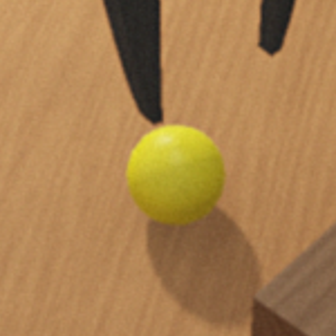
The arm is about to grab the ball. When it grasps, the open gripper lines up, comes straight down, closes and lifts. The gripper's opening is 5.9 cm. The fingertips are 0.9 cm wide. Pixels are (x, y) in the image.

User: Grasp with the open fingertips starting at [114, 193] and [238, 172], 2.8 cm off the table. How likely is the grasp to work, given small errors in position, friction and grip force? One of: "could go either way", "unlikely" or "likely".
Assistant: likely
